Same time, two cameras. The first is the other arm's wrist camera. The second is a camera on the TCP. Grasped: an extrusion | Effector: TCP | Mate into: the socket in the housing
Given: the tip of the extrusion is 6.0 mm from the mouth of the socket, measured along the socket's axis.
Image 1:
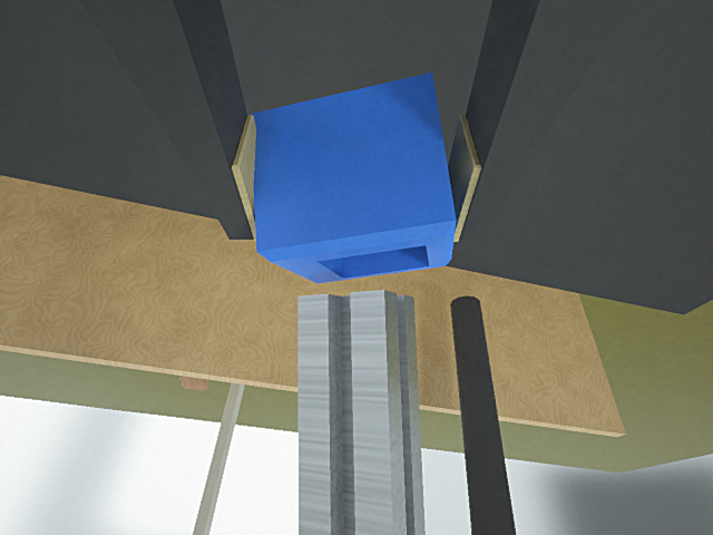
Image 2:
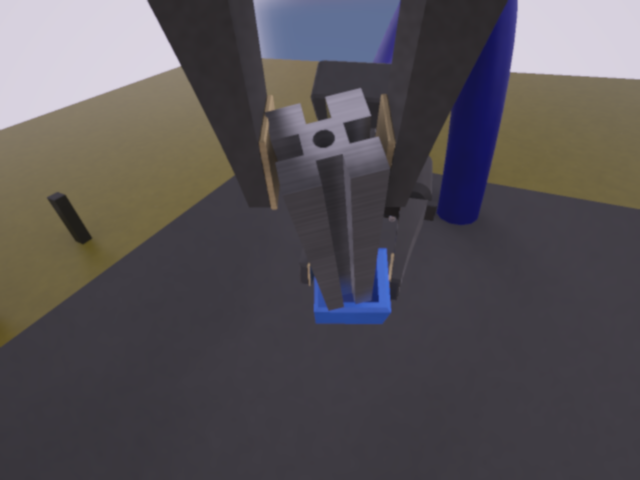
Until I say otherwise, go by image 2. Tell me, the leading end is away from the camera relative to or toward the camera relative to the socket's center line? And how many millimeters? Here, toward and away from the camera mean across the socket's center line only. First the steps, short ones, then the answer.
Image 2: leading end at (344,285), socket at (355,280)
Image 1: leading end at (359,296), socket at (378,264)
Let g be the gap along the axis, d the offset away from image 2's camera, and s the offset to the right in image 2
s ≈ -4.8 mm
In image 2 it looks -3.4 mm out along the axis: 0.31 g + 0.95 d + 0.04 s = -3.4
In image 1 it looks 6.9 mm out along the axis: 0.98 g - 0.21 d + 0.02 s = 6.9
Solving: g = 6.0 mm, d = -5.3 mm
=> 5.3 mm toward
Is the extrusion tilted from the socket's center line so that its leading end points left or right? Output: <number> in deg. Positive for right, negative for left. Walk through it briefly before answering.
Leading end at (344,285)
50 mm back along its center line: (338,246)
If it were straight, that would be at (351,242)
The difference has a component of 11.2 px left
At about 2.97 px/mm, that's 11.2 / 2.97 = 3.8 mm
Its back end leans asin(3.8 / 50) = 4° that way, so its leading end points right
=> 4
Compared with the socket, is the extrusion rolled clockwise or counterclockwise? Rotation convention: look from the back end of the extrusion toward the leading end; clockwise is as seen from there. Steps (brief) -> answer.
Across its leading end, its midline runs from (323,290) to (365,280)
Matched to the socket, that would run from (323,285) to (365,284)
So it's rolled about 13° counterclockwise
=> counterclockwise
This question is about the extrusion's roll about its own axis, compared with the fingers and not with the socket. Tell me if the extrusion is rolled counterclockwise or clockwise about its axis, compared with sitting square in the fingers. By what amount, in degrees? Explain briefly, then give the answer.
Across its leading end, its midline runs from (323,290) to (365,280)
Square in the fingers, that would run from (323,285) to (365,284)
So it's rolled about 13° counterclockwise
=> 13° counterclockwise
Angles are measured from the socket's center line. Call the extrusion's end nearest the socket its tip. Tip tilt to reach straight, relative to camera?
2° toward the camera.
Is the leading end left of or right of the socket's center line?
left
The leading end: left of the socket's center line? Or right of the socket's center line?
left
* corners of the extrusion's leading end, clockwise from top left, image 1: (298,296), (384,289), (414,297), (340,301)
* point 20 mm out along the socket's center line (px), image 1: (389,357)
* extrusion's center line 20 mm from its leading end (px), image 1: (361,387)
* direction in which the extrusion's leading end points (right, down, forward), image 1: [-0.02, -0.99, 0.17]
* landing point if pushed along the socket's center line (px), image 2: (343,288)
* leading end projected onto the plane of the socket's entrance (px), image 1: (356,271)
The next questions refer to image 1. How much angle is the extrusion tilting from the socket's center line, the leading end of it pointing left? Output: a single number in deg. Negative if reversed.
-4
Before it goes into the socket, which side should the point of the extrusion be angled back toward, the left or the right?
It should be angled back toward the left.
